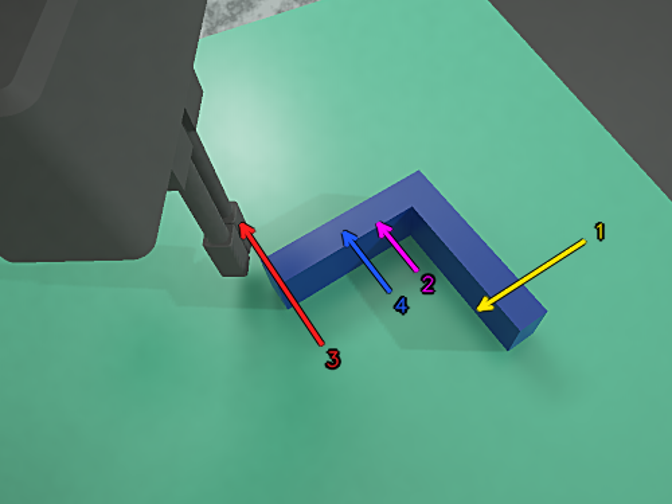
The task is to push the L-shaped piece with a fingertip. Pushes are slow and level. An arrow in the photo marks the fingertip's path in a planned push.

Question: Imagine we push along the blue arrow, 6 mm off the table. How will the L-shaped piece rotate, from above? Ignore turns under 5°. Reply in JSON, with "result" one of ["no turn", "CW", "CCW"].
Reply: {"result": "CW"}

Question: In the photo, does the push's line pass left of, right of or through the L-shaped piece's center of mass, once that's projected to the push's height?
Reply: Left of it

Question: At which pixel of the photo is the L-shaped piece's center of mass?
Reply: (408, 252)

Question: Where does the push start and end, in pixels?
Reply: From (389, 291) to (344, 233)
